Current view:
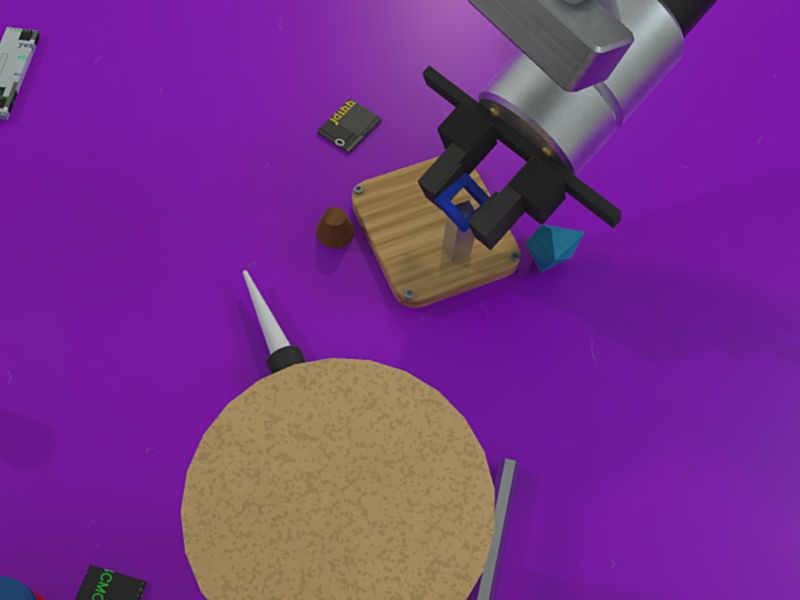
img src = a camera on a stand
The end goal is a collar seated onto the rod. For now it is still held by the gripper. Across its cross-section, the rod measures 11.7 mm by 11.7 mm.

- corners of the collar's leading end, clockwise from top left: x=433, y=201, x=463, y=175, x=493, y=207, x=463, y=233
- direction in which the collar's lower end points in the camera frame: [-0.22, 0.23, 0.95]
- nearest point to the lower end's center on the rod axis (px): x=465, y=203
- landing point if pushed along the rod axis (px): x=462, y=211

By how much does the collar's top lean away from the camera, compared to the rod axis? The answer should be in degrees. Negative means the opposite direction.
-11.9

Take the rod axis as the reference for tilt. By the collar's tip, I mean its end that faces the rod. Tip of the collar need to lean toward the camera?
Yes

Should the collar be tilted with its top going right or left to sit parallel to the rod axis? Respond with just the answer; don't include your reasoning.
left

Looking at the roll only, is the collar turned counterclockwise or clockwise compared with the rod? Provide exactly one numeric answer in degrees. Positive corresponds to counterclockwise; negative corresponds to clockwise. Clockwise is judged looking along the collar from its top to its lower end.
+22.7

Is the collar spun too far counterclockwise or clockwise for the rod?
Counterclockwise
